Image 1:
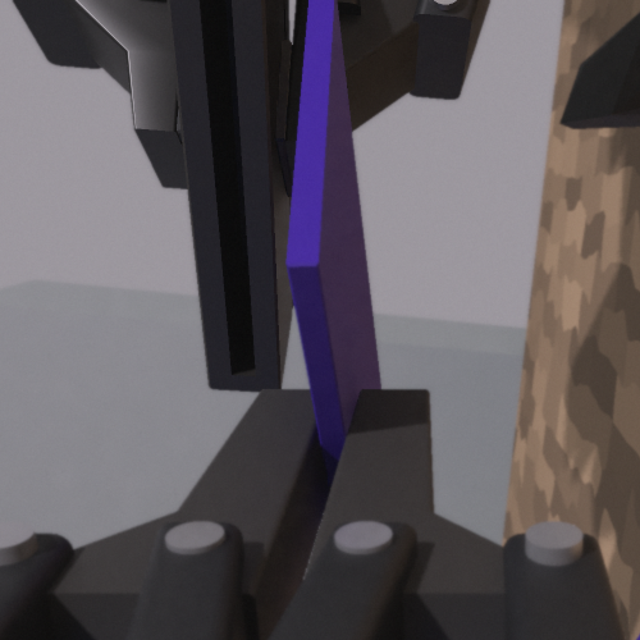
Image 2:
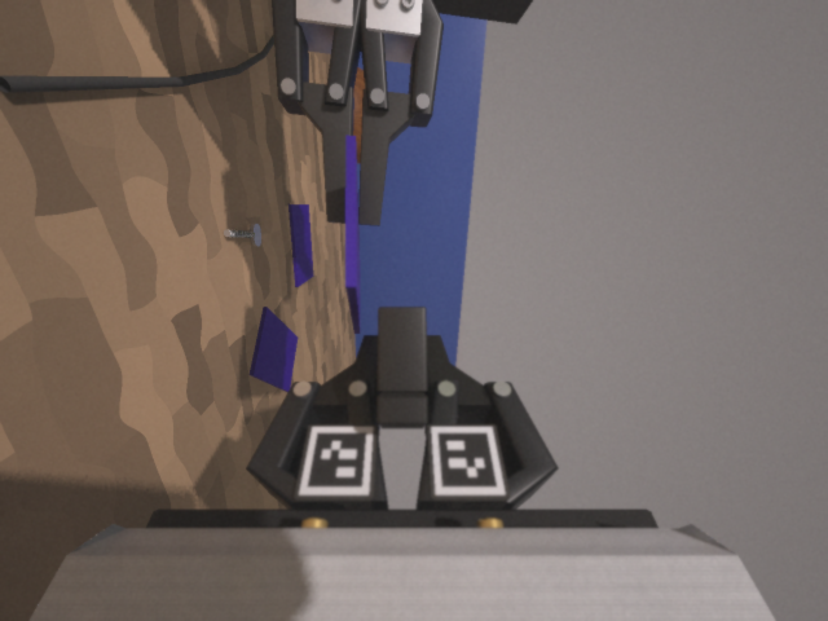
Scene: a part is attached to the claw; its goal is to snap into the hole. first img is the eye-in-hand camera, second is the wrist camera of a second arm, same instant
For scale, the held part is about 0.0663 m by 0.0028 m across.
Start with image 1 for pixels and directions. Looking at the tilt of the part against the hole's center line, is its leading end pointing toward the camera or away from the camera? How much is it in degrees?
4 degrees toward

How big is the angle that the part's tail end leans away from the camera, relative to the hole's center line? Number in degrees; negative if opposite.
4
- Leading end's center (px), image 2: (355, 317)
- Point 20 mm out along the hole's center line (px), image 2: (402, 270)
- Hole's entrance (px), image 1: (229, 193)
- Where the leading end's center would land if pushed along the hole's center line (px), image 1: (353, 204)

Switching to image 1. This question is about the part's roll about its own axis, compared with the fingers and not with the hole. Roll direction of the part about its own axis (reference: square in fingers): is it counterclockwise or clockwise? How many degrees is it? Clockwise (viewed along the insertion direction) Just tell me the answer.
0 degrees
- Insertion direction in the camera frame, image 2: [0.00, 0.98, -0.17]

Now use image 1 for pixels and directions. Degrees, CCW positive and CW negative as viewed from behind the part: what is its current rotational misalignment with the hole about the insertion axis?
6°

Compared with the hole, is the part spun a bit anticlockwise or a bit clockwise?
anticlockwise
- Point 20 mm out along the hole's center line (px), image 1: (208, 289)
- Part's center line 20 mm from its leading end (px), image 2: (354, 263)
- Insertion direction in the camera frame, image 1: [-0.03, -0.74, 0.67]
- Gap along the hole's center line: 3.3 mm
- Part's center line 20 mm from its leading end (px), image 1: (348, 326)

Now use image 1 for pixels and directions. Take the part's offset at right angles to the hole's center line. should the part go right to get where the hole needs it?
no

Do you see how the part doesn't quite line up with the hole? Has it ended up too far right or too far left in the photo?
It's ended up too far right.

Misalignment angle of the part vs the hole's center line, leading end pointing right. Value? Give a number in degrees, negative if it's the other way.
-3
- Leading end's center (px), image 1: (351, 219)
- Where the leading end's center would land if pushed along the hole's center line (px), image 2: (354, 326)
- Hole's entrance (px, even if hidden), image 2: (402, 326)
